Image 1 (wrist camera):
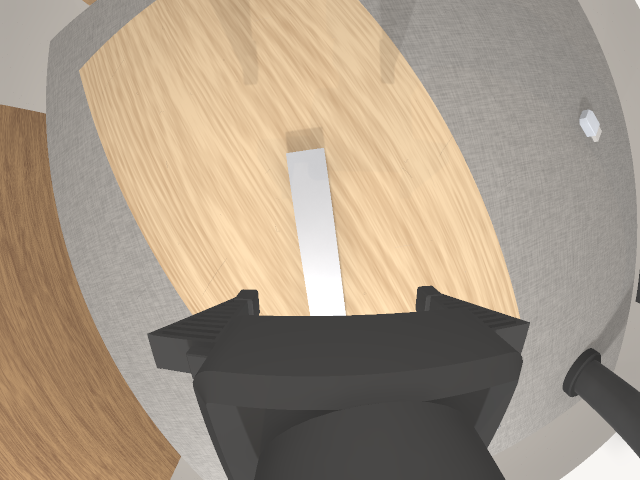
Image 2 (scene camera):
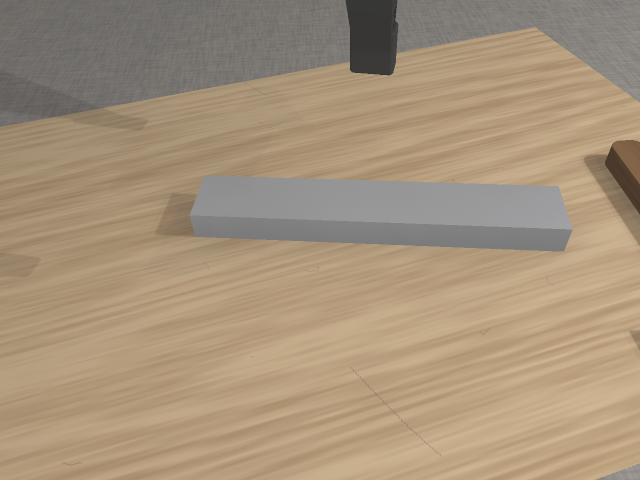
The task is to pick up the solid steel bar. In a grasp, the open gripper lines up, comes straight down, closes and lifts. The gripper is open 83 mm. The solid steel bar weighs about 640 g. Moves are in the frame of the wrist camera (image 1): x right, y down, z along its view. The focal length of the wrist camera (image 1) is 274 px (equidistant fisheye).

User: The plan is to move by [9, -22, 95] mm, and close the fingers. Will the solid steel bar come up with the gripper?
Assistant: Yes

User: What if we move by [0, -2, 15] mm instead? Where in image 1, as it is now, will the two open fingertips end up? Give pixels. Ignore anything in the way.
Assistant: [264, 292] and [407, 289]

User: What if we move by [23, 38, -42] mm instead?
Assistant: [299, 412] and [482, 391]

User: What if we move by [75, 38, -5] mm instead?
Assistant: [399, 369] and [518, 348]

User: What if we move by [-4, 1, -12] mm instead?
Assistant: [246, 309] and [416, 306]
